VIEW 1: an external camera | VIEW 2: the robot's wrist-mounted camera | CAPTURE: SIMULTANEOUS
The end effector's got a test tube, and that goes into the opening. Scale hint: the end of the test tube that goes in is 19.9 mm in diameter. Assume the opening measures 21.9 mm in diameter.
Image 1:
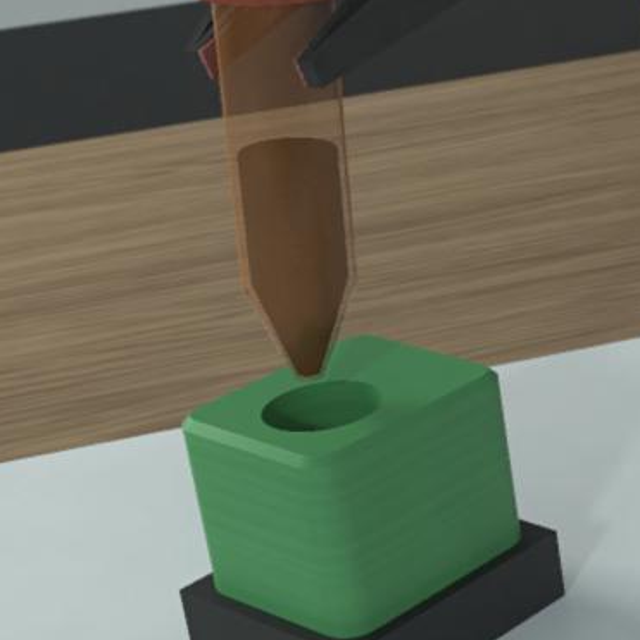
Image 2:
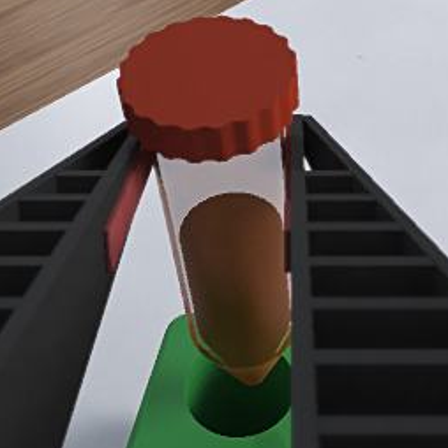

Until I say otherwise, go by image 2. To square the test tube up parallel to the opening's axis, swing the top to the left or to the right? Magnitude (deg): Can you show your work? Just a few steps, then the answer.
Bottom at (252, 373)
50 mm back along its center line: (226, 197)
If it were straight, that would be at (244, 184)
The difference has a component of 18.5 px to the left
At about 6.38 px/mm, that's 18.5 / 6.38 = 2.9 mm
Its top leans asin(2.9 / 50) = 3° that way, so its bottom points to the right
=> Right, 3 deg

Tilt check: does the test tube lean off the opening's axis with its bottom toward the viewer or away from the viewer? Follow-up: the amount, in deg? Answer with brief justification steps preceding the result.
If it were straight, the test tube would be seen about 35° from end-on
It's seen about 32° from end-on
Its top leans 35 - 32 = 3° toward the viewer, so its bottom points away from the viewer
=> Away, 3 deg
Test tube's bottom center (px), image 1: (309, 376)
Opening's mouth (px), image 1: (322, 405)
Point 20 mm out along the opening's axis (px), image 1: (304, 302)
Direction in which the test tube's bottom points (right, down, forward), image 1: [0.00, 0.92, 0.38]
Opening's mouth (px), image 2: (240, 386)
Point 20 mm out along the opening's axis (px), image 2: (236, 321)
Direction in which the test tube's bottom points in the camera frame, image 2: [0.05, 0.77, 0.64]
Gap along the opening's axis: 5.1 mm
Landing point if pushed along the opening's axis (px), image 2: (253, 389)
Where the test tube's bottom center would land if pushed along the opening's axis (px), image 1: (314, 401)

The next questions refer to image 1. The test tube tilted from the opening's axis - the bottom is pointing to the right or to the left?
Left

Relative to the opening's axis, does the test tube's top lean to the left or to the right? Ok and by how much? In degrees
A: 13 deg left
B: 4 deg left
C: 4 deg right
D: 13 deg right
C
